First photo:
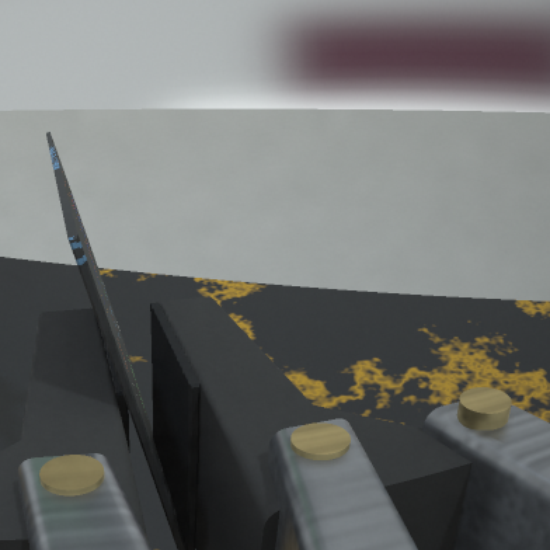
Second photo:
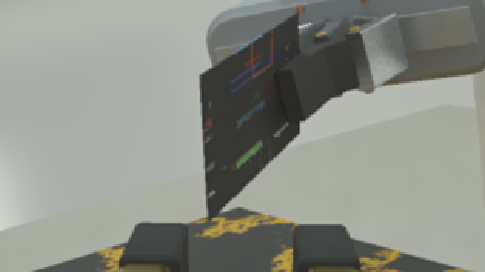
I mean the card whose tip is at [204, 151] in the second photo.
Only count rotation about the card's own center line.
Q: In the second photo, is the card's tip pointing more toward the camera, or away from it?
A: toward
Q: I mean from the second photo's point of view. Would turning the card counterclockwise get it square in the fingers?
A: yes
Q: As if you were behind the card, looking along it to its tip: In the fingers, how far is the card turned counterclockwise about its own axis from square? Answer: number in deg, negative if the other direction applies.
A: 15
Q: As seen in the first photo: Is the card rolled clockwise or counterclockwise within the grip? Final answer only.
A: counterclockwise
